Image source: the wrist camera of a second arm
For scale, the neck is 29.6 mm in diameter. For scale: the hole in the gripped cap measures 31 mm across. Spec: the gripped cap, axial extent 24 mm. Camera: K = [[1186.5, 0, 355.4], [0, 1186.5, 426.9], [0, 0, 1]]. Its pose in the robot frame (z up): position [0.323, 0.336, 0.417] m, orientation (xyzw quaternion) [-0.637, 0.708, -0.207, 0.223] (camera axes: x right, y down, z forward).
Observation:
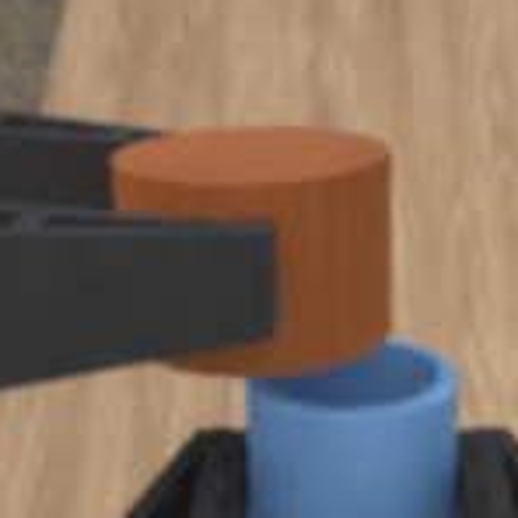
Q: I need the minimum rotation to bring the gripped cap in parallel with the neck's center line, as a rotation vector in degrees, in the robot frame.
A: [1, 0, 0]
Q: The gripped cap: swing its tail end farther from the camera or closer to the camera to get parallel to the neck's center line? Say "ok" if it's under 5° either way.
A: ok
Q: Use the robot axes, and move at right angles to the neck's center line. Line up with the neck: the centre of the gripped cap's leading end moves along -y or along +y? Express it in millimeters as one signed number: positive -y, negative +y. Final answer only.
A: +12.1
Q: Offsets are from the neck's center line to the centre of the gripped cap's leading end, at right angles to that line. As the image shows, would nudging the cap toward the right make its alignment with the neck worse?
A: No
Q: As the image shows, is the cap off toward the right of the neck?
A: No
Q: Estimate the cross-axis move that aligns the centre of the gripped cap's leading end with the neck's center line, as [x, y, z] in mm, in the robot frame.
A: [-0.3, -12.1, -1.0]
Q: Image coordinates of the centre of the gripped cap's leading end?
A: (261, 328)
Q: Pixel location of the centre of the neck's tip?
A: (352, 371)
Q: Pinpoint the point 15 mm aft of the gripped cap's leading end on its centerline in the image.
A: (255, 219)
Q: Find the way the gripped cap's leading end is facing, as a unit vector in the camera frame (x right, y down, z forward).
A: [0.02, 0.91, 0.42]
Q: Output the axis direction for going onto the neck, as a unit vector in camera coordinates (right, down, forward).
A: [0.00, 0.91, 0.42]
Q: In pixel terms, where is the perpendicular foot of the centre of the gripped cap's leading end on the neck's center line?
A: (351, 326)
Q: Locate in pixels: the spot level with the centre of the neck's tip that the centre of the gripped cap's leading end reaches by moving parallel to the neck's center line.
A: (263, 374)
